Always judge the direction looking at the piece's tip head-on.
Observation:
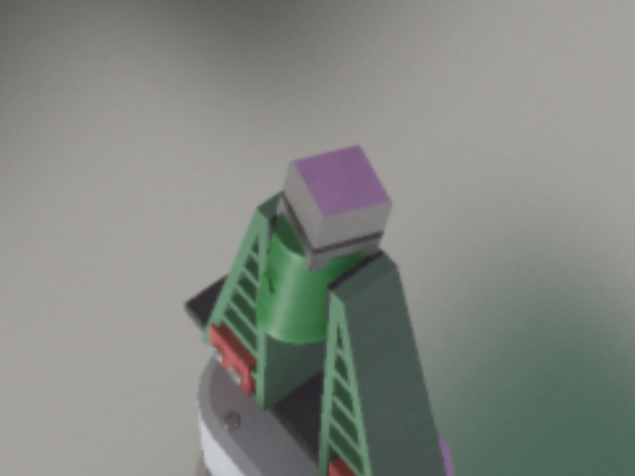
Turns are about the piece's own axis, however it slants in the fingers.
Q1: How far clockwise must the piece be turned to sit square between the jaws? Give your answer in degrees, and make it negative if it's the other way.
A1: -14
